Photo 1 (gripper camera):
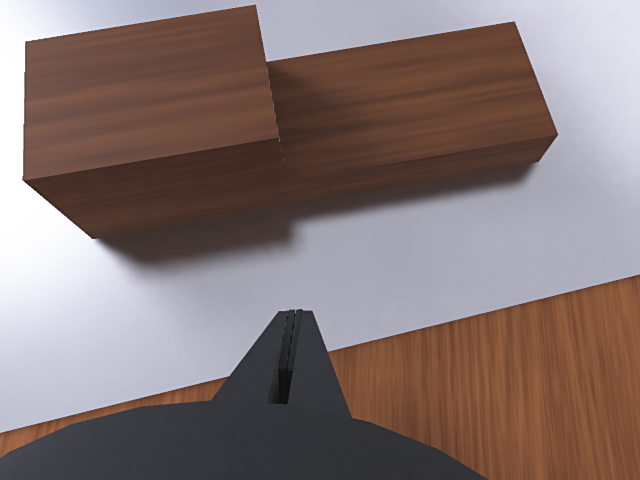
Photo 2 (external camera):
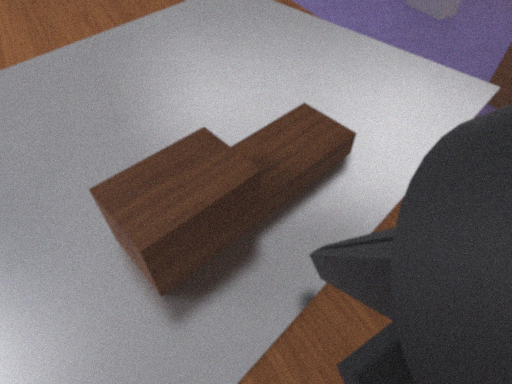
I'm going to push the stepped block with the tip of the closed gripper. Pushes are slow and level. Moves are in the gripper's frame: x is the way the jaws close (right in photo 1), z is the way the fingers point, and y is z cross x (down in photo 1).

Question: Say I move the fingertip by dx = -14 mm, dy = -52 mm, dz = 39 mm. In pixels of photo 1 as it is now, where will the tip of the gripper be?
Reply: (252, 121)

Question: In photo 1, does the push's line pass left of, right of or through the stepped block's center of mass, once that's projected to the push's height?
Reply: Through it

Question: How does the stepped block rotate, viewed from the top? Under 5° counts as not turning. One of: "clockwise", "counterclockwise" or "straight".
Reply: straight

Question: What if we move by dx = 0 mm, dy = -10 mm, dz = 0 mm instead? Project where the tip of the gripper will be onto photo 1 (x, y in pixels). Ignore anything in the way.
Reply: (295, 294)

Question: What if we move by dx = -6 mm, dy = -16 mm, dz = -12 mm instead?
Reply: (265, 290)

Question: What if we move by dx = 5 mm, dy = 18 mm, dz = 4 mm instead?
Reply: (318, 379)
